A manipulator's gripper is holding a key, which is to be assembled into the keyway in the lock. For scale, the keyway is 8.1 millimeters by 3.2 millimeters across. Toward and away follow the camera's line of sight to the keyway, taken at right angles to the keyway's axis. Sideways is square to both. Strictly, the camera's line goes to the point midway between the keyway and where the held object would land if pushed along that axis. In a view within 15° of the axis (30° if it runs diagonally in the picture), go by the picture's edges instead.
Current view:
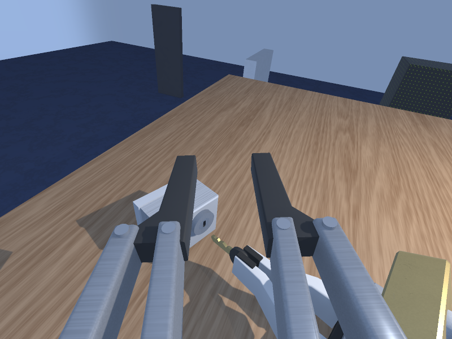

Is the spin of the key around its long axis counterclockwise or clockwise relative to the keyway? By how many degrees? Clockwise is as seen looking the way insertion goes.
Can't tell exactly from this view: probably between 49 deg clockwise and 8 deg counterclockwise. I'd look again from closer, or from another side.

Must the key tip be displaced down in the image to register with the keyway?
no

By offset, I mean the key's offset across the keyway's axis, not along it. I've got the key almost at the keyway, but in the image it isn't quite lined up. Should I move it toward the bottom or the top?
top

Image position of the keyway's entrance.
(204, 223)

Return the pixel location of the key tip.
(212, 236)

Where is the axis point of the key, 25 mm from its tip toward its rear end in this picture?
(232, 252)

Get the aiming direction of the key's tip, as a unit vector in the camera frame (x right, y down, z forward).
[-0.73, -0.43, 0.53]

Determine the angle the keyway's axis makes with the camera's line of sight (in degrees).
62 deg

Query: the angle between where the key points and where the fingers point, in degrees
0 deg

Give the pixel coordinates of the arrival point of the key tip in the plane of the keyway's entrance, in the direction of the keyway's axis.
(200, 226)
